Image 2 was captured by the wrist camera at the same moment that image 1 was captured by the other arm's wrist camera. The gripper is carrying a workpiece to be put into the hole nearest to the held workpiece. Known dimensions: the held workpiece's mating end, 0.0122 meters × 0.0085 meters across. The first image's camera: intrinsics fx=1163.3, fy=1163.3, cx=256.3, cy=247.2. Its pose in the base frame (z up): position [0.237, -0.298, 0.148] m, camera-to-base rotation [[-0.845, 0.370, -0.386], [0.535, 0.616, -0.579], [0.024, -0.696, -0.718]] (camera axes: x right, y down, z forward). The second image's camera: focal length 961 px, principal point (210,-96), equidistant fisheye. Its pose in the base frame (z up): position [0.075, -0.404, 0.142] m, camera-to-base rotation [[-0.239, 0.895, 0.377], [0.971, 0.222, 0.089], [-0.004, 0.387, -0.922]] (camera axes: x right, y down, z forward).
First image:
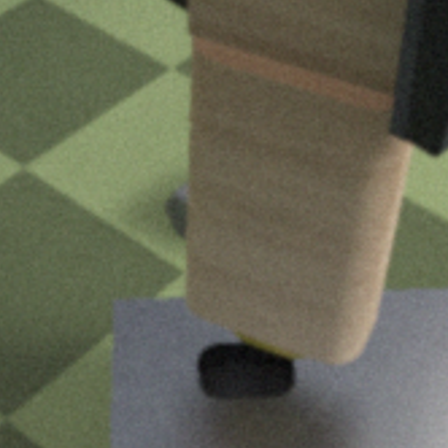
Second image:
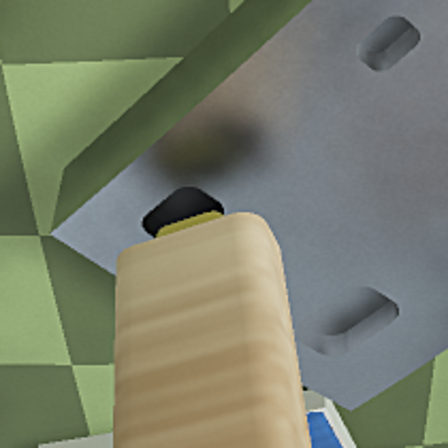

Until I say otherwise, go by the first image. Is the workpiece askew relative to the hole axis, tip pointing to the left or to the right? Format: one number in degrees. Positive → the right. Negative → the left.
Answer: -2
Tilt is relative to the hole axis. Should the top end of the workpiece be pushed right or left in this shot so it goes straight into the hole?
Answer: Left.
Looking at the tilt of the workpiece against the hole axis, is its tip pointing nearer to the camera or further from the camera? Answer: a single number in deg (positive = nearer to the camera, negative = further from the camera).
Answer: -3
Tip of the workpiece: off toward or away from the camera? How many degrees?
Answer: Away, 3°
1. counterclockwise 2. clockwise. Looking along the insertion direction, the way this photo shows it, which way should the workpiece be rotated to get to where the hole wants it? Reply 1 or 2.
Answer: 1
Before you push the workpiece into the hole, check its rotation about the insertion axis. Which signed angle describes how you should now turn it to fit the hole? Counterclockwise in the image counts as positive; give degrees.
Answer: +26°
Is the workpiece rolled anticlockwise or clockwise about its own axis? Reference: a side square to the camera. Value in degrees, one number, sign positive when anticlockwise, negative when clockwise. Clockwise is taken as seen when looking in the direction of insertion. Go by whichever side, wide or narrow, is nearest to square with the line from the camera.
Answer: -16
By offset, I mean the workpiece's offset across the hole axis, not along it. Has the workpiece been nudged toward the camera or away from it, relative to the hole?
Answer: Away from it
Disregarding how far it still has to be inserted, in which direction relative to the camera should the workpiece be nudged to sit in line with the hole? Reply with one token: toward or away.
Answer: toward
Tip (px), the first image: (278,327)
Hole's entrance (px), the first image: (246,369)
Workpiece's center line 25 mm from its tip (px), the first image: (293,201)
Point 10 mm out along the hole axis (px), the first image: (247,323)
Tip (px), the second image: (196,235)
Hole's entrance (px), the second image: (182,218)
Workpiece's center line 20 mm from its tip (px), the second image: (202,328)
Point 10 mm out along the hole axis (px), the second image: (181,258)
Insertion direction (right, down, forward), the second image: [0.00, -0.39, 0.92]
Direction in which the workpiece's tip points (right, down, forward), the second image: [-0.06, -0.40, 0.92]
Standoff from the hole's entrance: 8.2 mm
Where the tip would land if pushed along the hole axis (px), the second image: (197,202)
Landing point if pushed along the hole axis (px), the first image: (276,365)
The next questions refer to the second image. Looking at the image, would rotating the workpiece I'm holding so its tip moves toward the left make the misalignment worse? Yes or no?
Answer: Yes
